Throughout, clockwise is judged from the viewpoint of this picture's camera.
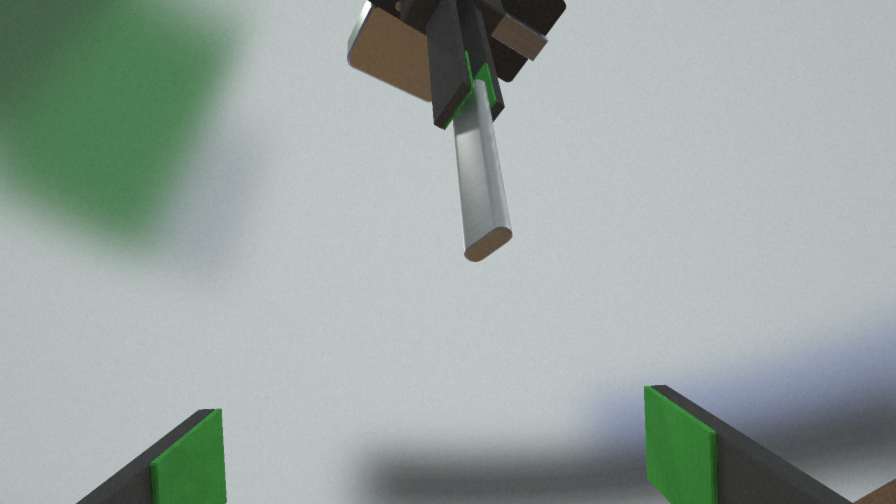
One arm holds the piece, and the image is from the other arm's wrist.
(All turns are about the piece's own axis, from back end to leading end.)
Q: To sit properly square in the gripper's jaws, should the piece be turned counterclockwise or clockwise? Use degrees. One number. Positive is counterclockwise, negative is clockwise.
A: 14
